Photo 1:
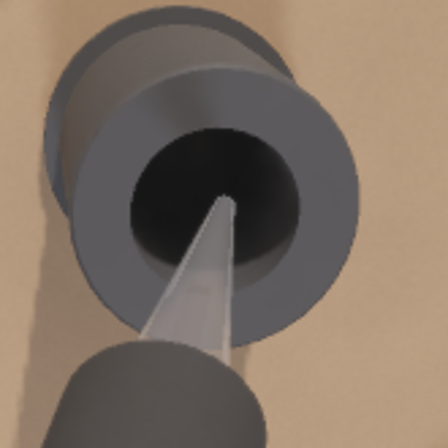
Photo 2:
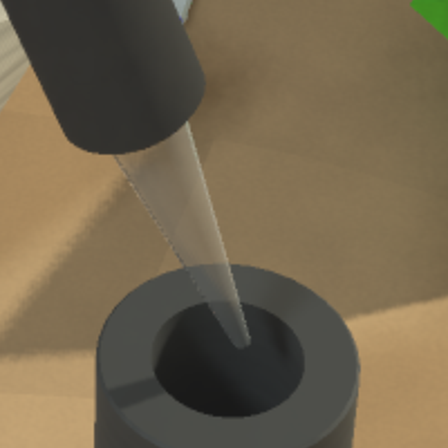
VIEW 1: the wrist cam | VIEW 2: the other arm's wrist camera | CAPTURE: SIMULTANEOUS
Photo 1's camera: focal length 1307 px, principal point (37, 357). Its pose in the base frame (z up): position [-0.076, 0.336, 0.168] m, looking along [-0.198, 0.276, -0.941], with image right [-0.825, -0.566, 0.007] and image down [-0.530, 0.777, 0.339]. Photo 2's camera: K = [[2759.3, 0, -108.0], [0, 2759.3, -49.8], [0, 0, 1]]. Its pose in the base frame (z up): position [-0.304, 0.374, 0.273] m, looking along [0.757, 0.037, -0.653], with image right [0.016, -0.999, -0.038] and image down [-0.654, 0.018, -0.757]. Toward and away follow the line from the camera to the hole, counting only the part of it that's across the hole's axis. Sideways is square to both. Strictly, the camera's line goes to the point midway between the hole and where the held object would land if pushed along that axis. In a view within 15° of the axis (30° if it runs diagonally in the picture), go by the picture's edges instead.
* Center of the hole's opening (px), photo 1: (214, 213)
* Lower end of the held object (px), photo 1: (224, 204)
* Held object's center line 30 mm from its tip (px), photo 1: (174, 382)
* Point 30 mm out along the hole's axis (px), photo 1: (268, 307)
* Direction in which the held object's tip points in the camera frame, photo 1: [0.24, -0.54, 0.80]
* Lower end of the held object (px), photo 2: (241, 341)
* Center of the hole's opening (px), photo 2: (227, 358)
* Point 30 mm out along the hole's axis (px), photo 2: (240, 161)
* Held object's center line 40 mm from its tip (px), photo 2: (119, 71)
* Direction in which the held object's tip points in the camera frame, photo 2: [0.37, 0.75, 0.55]
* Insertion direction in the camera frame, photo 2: [0.04, 0.76, 0.65]
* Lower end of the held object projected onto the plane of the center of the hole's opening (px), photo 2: (240, 355)
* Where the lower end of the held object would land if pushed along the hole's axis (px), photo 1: (221, 199)
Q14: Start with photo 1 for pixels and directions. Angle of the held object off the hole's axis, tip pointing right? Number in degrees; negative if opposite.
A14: 20
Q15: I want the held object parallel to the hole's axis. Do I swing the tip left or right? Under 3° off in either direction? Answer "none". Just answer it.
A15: Left
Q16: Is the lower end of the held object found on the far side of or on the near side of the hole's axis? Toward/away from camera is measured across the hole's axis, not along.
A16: Near side
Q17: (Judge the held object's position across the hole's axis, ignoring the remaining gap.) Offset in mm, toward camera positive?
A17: 0.9 mm
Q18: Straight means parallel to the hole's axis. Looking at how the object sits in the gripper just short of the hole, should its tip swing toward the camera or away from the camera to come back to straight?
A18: Its tip should swing 4° away from the camera.
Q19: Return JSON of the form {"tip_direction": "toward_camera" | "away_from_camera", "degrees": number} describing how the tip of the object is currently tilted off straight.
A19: {"tip_direction": "toward_camera", "degrees": 4}
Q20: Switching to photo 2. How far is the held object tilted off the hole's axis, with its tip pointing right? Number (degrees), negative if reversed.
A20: 20
